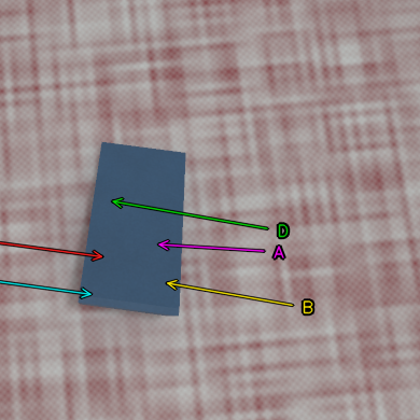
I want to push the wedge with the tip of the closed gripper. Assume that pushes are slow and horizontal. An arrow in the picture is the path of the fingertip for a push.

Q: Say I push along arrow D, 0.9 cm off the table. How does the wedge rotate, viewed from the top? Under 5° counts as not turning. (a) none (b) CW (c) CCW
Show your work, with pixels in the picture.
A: The push goes from (267, 228) to (113, 201).
In the picture, it goes mostly left.
The center of mass is at (132, 246).
The push's line passes above the center of mass.
Pushing left, above the center of mass, turns it counterclockwise.
Answer: c
